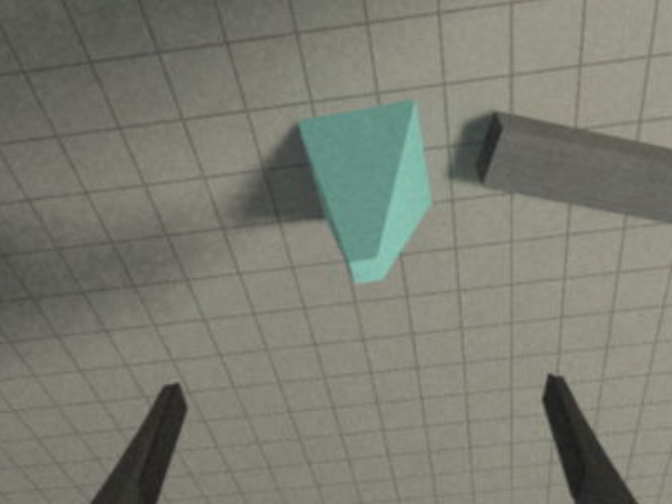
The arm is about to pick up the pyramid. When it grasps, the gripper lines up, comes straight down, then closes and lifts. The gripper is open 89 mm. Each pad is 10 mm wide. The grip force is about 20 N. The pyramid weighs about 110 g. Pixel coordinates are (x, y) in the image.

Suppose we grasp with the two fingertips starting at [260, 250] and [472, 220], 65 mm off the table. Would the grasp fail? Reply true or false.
false
